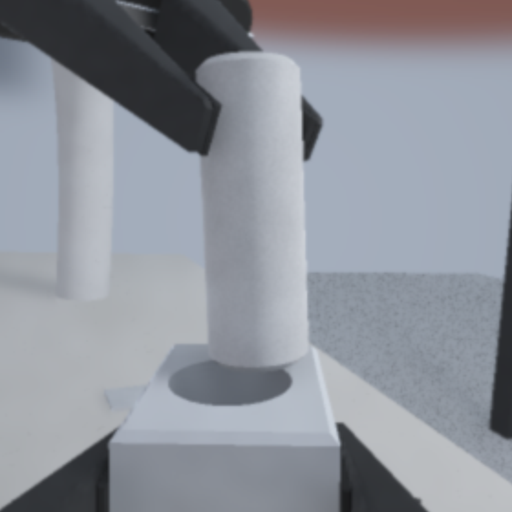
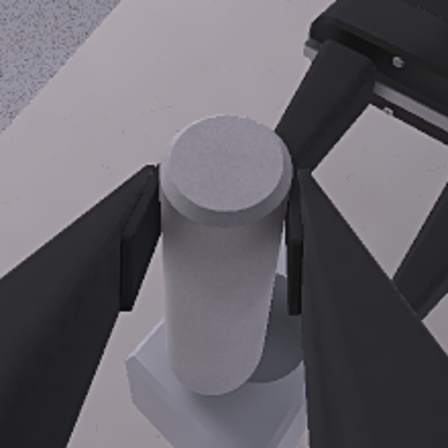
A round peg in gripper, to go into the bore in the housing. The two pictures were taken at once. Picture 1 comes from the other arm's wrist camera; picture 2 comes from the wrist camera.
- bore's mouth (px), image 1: [230, 379]
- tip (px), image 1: [258, 356]
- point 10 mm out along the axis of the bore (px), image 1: [231, 339]
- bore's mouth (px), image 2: [260, 322]
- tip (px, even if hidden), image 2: [214, 340]
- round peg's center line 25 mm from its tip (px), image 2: [218, 293]
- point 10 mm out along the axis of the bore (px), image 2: [261, 303]
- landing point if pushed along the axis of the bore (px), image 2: [214, 343]
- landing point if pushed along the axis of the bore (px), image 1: [258, 363]

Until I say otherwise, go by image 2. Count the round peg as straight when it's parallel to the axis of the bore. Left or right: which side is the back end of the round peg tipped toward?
Right

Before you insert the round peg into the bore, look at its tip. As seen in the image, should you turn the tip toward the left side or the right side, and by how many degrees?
The right side, 2 degrees

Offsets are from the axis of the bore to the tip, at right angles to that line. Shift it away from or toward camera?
Away

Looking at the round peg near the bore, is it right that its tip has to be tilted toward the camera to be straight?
Yes

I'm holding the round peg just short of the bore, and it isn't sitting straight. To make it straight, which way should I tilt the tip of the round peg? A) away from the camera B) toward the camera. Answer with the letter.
B

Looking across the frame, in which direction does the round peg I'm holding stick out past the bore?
To the left.

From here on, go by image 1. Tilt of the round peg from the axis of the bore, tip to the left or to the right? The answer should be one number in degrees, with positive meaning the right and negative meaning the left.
3

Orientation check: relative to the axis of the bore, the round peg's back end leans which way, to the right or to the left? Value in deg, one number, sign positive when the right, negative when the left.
-3
